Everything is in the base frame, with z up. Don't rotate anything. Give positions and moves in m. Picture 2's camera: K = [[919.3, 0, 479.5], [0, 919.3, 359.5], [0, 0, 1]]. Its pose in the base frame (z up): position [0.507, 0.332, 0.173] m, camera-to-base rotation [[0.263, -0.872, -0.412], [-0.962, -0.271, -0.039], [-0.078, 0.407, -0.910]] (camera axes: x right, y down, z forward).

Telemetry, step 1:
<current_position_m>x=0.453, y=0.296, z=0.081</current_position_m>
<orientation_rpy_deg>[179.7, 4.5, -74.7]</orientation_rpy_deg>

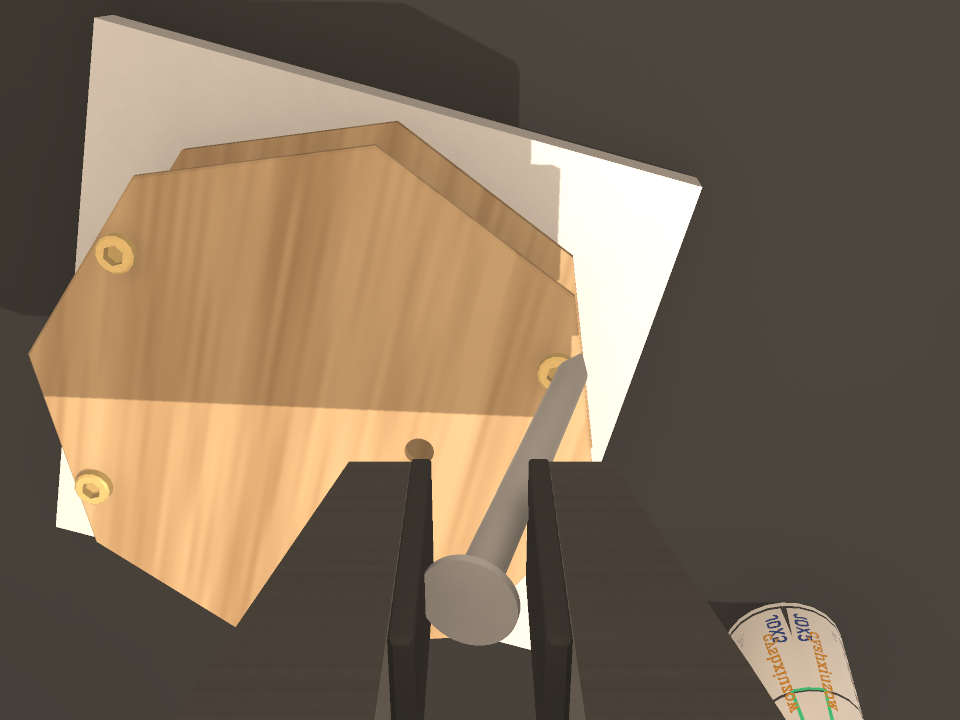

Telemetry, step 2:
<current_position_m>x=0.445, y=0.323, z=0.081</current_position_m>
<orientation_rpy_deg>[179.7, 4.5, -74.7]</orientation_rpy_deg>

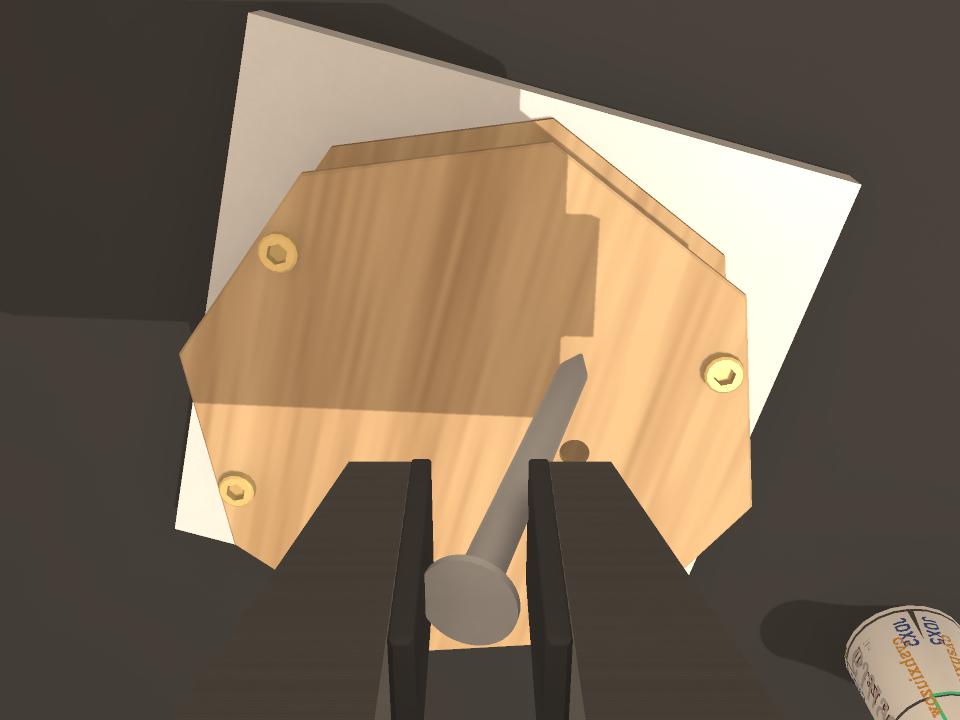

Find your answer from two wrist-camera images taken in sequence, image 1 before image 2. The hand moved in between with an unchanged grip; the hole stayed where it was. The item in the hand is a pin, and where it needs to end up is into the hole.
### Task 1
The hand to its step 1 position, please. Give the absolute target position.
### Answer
x=0.453, y=0.296, z=0.081
